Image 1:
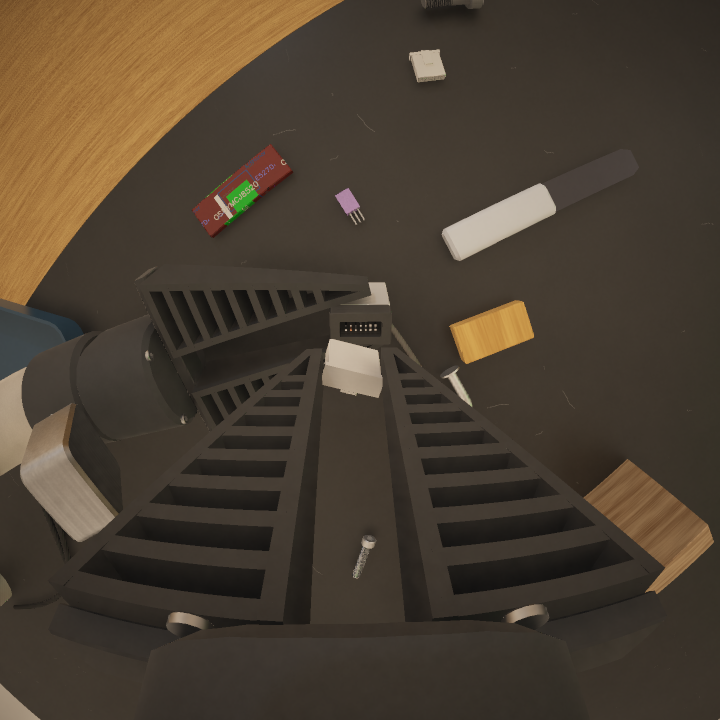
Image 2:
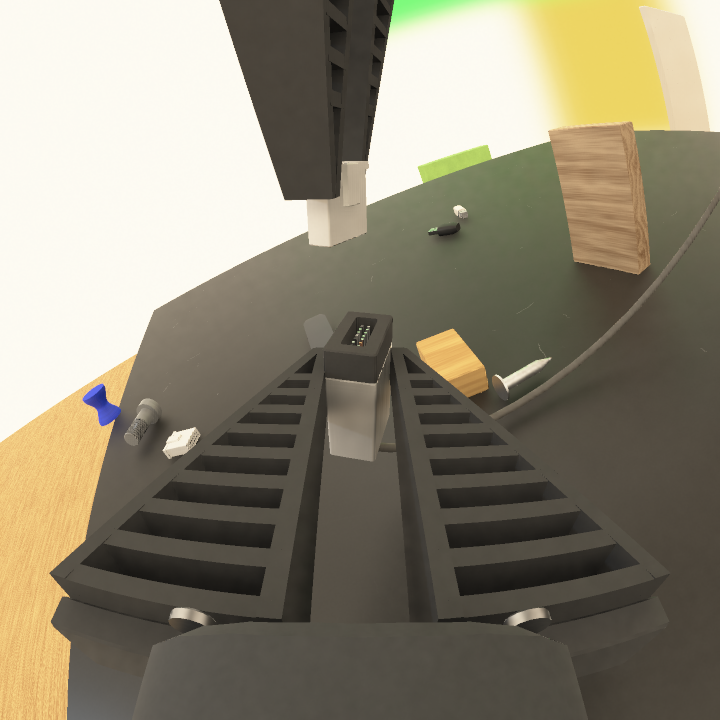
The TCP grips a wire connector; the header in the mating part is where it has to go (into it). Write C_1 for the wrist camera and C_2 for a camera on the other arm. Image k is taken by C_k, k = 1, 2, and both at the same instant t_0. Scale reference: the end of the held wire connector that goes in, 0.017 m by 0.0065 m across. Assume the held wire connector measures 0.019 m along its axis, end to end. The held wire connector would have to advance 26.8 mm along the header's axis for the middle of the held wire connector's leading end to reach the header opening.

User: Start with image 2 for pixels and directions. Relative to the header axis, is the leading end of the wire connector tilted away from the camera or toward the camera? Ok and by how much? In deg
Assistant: Toward, 1°
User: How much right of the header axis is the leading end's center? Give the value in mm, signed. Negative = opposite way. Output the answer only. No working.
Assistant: -5
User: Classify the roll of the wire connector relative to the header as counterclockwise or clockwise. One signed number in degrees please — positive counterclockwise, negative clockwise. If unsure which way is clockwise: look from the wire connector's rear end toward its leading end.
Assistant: -17
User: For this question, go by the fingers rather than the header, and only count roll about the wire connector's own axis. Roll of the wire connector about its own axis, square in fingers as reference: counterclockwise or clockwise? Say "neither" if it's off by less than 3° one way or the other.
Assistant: Clockwise
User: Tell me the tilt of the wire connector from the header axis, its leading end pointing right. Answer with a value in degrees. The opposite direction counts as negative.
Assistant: 1
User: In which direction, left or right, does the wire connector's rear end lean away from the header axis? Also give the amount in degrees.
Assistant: Left, 1°
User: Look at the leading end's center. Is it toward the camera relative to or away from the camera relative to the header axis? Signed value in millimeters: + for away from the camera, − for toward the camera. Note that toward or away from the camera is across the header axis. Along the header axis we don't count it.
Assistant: -2
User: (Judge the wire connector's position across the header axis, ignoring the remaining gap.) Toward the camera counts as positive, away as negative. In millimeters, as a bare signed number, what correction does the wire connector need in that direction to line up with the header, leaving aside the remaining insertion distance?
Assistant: -2
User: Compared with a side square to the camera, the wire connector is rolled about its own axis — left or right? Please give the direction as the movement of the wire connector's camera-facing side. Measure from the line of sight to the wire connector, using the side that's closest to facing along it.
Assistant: Left
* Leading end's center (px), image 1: [351, 352]
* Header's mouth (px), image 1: [360, 329]
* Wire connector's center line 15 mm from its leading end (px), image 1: [352, 375]
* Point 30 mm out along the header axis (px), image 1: [362, 367]
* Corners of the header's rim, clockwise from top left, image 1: [339, 322], [382, 321], [382, 336], [339, 337]
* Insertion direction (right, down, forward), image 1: [-0.01, -0.50, 0.87]
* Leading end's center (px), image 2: [339, 238]
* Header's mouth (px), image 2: [360, 330]
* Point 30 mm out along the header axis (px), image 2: [359, 224]
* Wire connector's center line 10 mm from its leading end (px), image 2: [337, 199]
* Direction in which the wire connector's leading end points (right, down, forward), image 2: [0.03, 0.87, 0.50]
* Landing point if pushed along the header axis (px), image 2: [342, 334]
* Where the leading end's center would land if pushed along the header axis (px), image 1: [352, 320]
